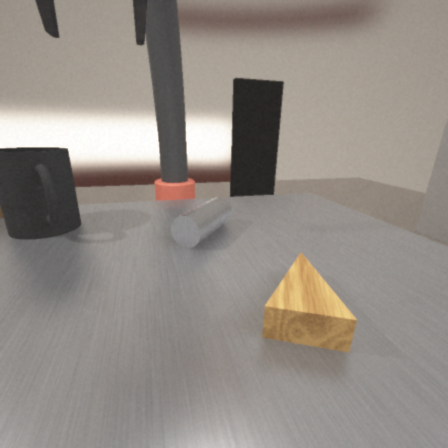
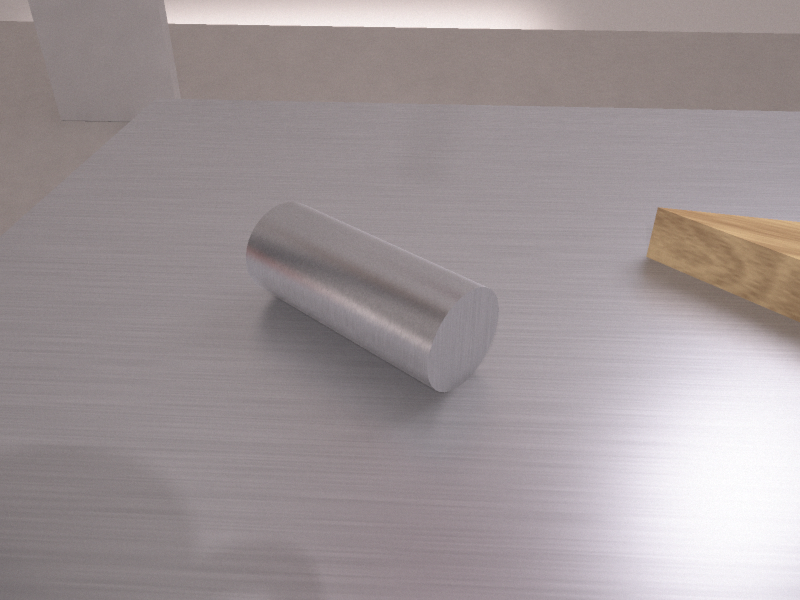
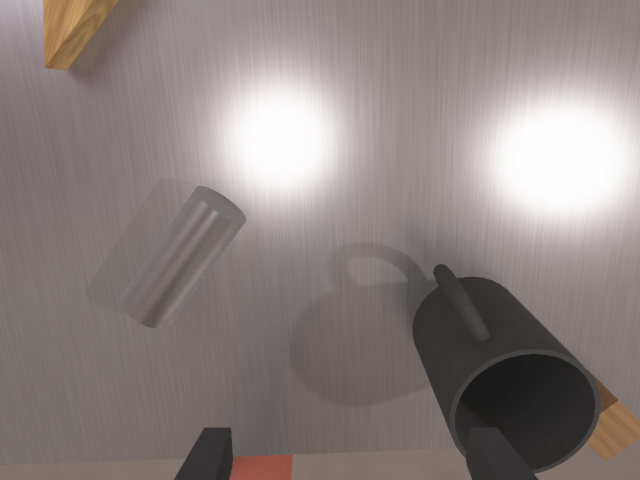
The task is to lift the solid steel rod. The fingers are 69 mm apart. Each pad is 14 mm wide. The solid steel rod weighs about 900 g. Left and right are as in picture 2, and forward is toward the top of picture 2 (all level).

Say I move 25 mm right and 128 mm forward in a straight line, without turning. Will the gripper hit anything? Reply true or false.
false
